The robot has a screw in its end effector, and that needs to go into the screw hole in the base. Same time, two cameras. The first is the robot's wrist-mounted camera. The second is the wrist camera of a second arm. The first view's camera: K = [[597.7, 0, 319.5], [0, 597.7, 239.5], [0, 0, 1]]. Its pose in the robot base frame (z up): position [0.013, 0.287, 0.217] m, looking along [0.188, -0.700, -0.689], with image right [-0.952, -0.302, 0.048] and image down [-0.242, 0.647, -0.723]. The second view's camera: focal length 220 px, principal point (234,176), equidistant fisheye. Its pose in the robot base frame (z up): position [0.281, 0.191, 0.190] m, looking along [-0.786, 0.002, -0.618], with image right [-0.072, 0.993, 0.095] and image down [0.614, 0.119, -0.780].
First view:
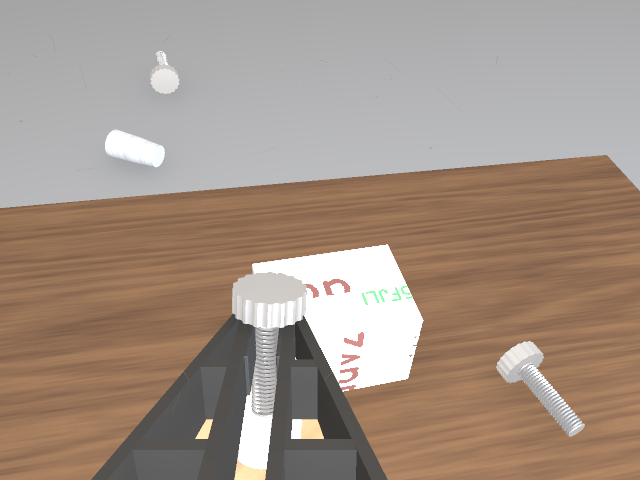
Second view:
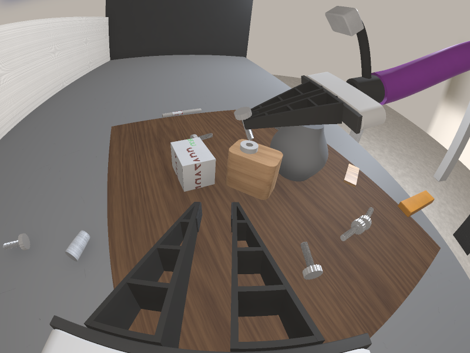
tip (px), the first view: (265,409)
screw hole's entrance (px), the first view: (263,422)
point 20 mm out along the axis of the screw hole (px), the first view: (262,384)
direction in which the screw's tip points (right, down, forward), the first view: [-0.06, 0.93, 0.36]
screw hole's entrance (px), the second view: (249,144)
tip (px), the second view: (250,138)
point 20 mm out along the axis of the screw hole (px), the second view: (251,129)
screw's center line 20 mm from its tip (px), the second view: (246,124)
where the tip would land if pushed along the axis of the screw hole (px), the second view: (249,144)
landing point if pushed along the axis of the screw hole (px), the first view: (265,424)
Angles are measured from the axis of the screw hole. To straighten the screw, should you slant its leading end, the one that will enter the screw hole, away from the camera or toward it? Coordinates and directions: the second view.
toward
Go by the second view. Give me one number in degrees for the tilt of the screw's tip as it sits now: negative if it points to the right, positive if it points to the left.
-22°
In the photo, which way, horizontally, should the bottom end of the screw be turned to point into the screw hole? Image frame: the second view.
Left
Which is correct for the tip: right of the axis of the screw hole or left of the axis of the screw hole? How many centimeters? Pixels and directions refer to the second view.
right, 0.05 cm
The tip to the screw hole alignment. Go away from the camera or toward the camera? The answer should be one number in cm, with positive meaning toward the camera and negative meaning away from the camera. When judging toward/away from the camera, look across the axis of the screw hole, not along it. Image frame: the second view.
0.09
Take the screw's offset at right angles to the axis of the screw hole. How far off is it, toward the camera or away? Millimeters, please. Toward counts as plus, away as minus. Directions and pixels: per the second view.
-0.9 mm
